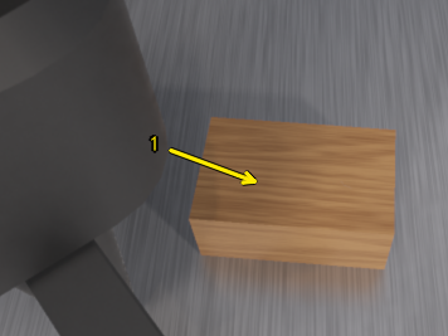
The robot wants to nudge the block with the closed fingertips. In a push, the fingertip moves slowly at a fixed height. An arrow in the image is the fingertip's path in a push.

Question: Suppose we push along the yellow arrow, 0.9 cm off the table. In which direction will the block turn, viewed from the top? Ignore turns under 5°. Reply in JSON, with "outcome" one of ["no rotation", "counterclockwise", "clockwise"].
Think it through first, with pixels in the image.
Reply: The push goes from (170, 150) to (254, 181).
In the image, it goes mostly right.
The center of mass is at (297, 192). Projected to the push's height, it's at (297, 197).
The push's line passes through the center of mass.
Pushing right, through the center of mass, slides it with almost no turn.
Answer: {"outcome": "no rotation"}
